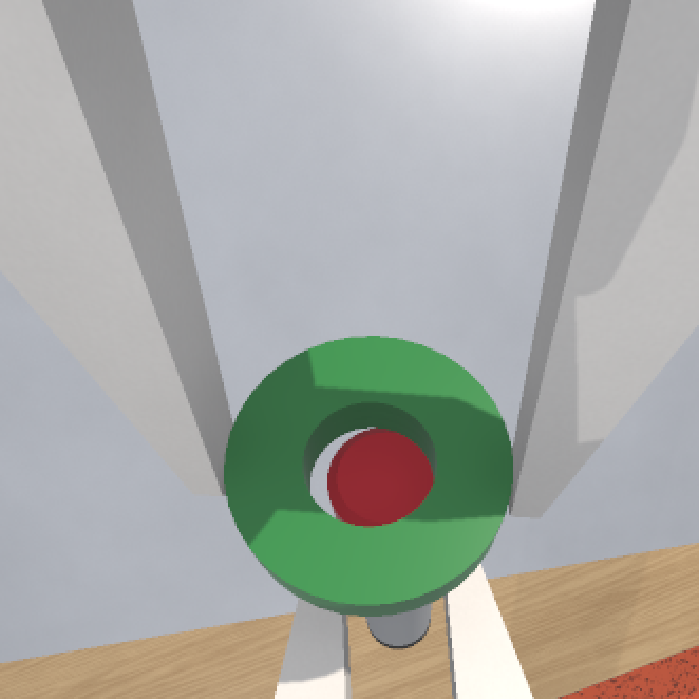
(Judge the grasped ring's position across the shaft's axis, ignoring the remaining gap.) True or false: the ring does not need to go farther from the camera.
False
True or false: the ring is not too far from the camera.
True
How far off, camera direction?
1.4 mm too close to the camera.
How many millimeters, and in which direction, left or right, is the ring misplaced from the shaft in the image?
2.4 mm, left
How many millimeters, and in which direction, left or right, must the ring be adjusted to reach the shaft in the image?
2.4 mm, right
